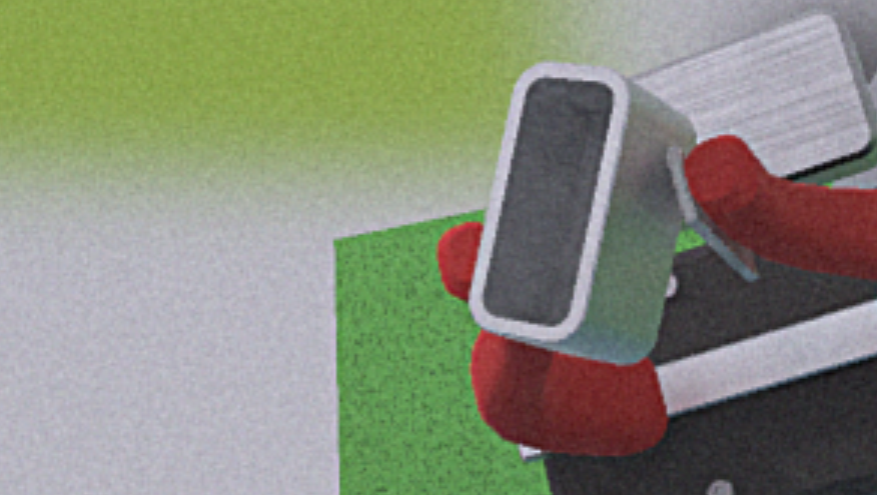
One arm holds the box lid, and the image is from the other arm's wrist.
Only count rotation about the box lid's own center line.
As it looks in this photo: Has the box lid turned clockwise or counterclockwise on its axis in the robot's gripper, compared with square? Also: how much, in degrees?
28° clockwise
